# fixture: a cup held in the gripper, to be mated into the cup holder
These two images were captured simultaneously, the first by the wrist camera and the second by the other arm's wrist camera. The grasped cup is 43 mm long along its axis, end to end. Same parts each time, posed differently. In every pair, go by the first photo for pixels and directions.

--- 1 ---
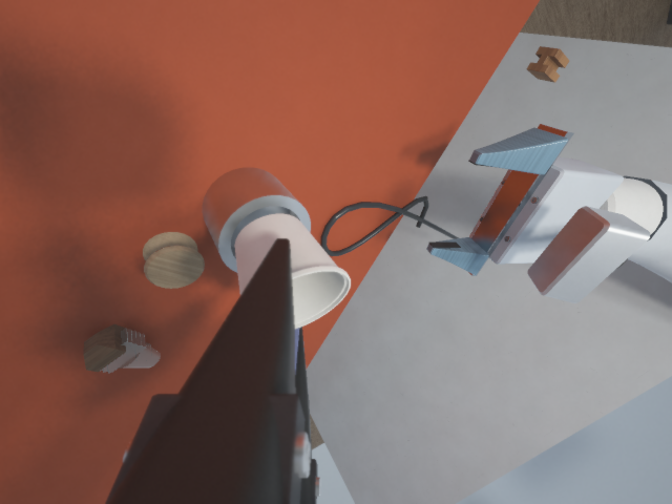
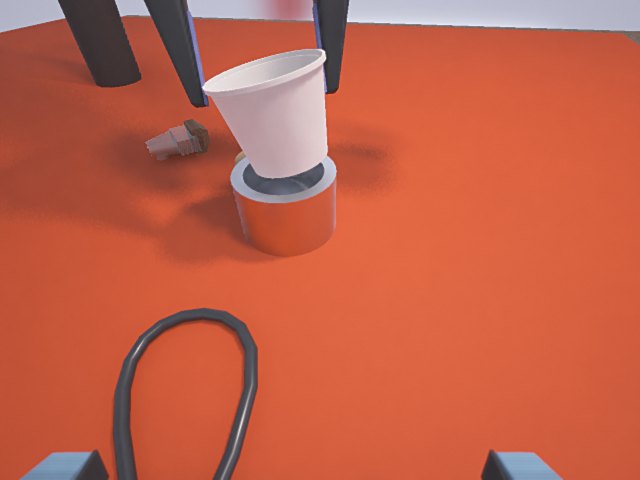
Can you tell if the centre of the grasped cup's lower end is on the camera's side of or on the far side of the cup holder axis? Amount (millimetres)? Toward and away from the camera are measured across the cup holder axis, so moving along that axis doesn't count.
4.2 mm to the camera's side

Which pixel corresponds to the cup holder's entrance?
(268, 239)

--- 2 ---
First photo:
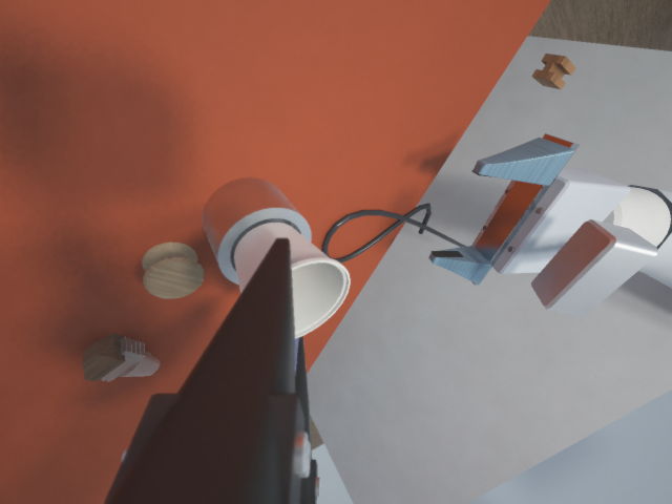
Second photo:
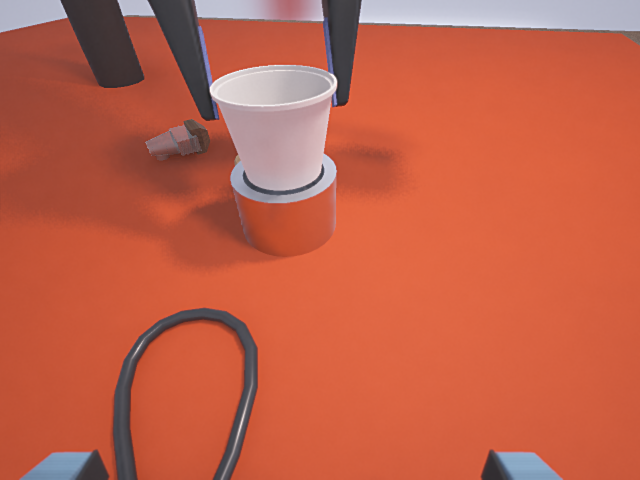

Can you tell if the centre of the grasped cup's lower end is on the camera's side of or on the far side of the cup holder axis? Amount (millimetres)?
0.3 mm to the camera's side

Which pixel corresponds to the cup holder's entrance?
(268, 250)

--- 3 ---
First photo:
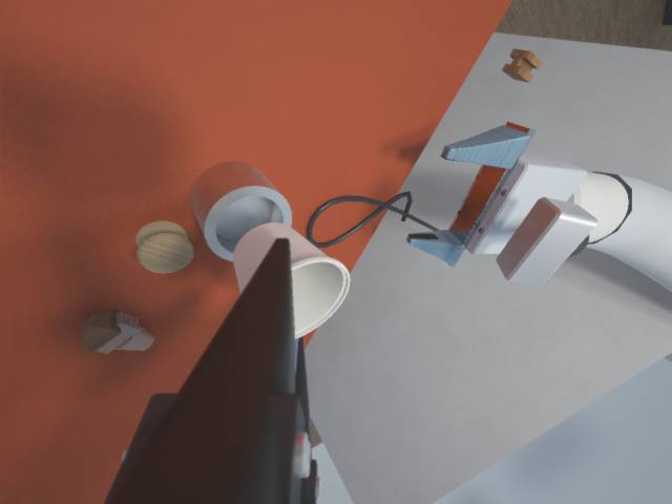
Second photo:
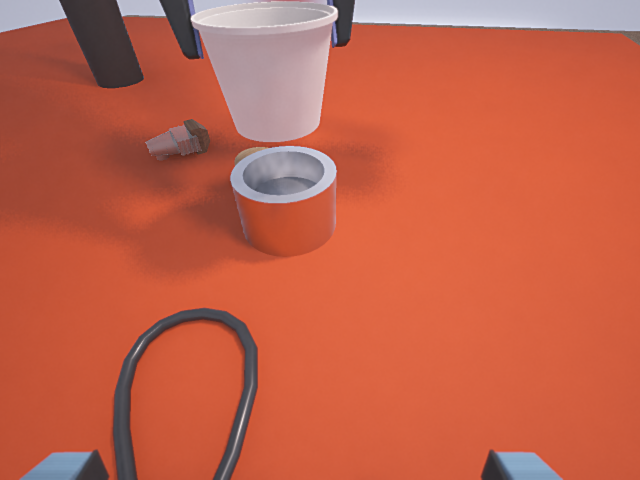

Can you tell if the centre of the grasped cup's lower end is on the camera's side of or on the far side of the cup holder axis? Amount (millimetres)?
0.0 mm

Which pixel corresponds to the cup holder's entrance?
(252, 227)

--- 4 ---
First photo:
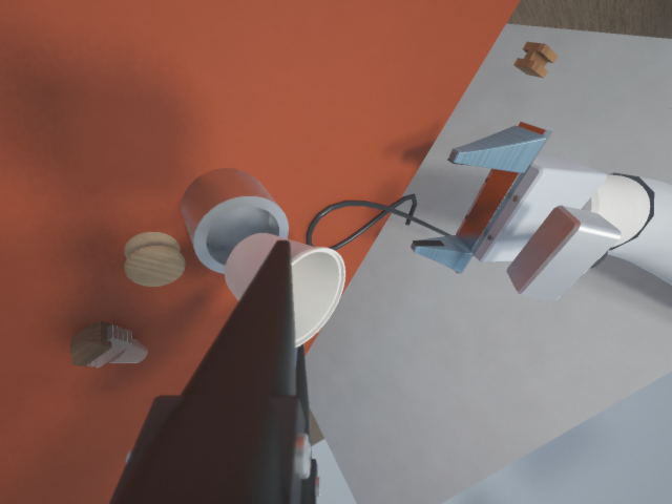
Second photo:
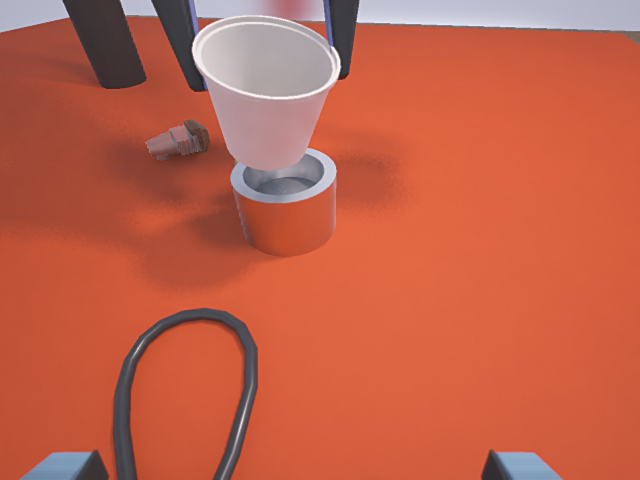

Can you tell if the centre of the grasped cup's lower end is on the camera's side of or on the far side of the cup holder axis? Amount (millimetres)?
6.2 mm to the far side

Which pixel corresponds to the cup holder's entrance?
(245, 239)

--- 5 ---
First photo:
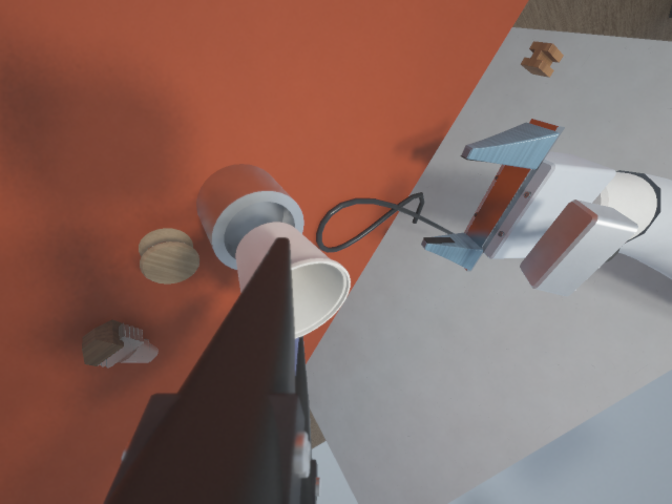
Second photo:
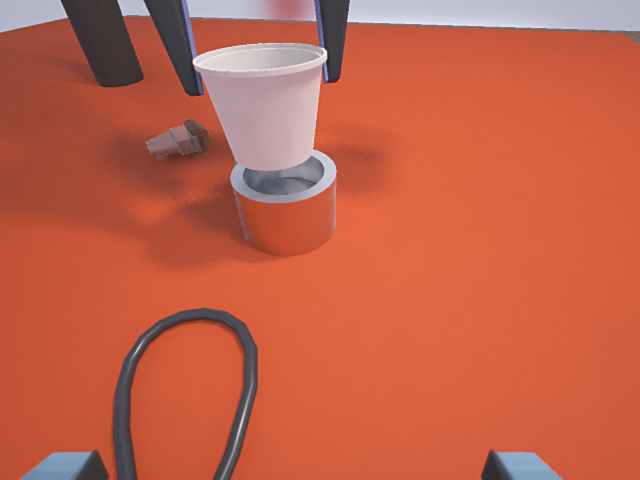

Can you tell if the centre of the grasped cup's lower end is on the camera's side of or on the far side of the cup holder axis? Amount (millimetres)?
3.6 mm to the far side

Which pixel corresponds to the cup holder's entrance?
(262, 234)

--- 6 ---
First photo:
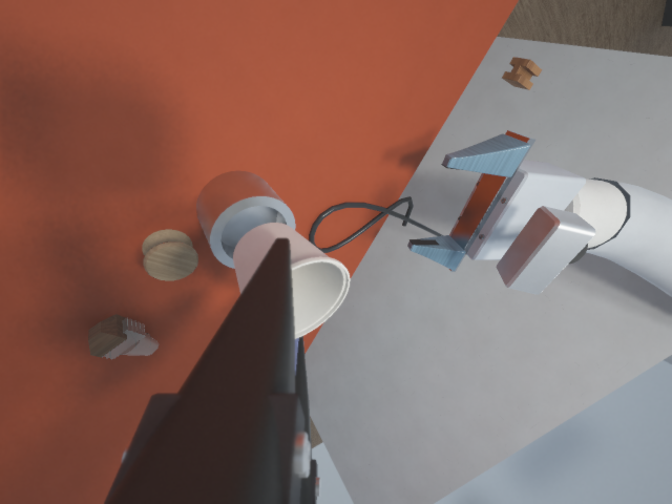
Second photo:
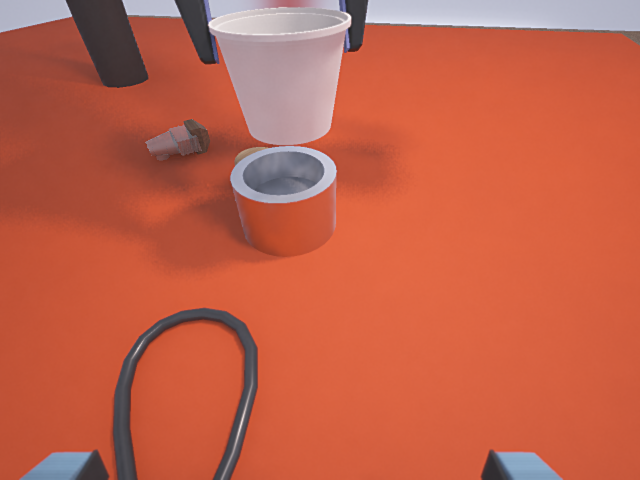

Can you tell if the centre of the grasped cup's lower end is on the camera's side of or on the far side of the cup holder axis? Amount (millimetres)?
5.6 mm to the camera's side

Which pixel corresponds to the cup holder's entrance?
(256, 236)
